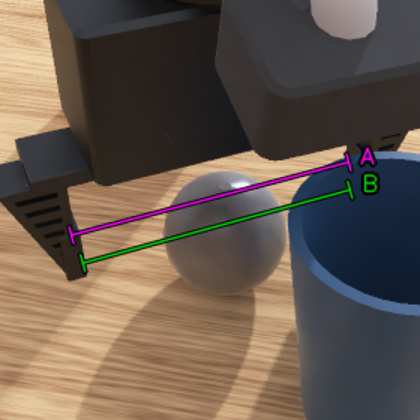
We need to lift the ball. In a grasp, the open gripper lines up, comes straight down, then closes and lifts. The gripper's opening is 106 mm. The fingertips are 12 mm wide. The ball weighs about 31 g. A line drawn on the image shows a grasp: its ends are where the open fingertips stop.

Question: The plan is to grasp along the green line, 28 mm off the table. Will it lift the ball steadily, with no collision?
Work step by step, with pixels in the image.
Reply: Open fingertips: [82, 263] and [350, 189]
Way in: clear.
The fingers overlap it by 18 mm from their tips.
Width at the pads: 44 mm
Once gripped, the pads press on it about 10° from head-on.
Weight: about 31 g
Center of mass: [225, 233], 1 mm horizontally from the middle of where it's gripped
The pads can hold that.
Answer: Yes
